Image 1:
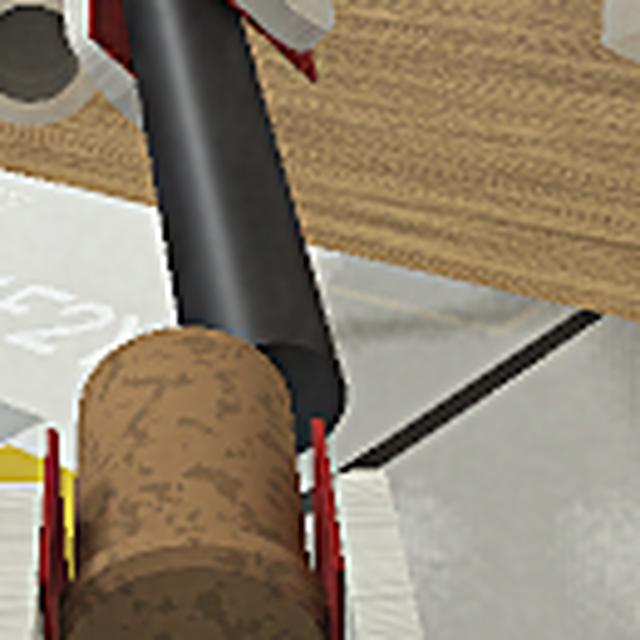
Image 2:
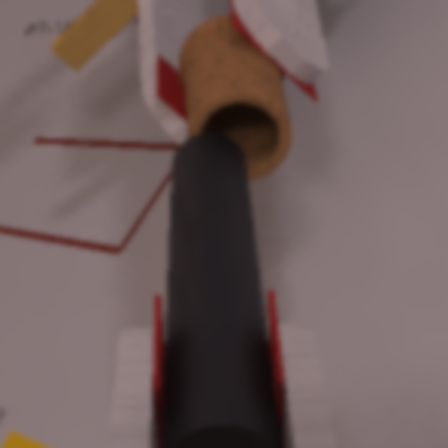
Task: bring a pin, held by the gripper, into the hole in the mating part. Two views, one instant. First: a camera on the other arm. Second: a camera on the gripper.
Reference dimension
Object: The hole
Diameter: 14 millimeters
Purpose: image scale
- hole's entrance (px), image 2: (240, 138)
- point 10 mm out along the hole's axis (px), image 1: (182, 354)
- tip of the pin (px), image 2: (209, 167)

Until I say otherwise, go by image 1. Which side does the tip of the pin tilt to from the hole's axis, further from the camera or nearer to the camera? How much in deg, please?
6° further

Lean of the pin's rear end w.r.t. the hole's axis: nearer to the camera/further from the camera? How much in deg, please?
6° nearer

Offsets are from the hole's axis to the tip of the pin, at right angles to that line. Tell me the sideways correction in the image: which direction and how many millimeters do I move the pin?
Left, 7.6 mm

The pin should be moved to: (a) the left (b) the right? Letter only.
a
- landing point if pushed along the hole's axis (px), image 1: (271, 410)
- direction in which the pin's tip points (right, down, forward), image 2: [-0.08, -0.32, 0.95]
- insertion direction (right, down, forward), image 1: [0.05, 0.39, -0.92]

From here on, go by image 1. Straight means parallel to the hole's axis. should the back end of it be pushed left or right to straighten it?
right

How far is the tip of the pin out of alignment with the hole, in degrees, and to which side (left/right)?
5 degrees, right
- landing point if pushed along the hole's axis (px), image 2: (209, 164)
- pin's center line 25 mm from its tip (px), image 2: (211, 223)
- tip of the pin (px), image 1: (271, 403)
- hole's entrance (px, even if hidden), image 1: (184, 415)

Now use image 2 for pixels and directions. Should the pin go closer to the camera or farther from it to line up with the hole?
Closer
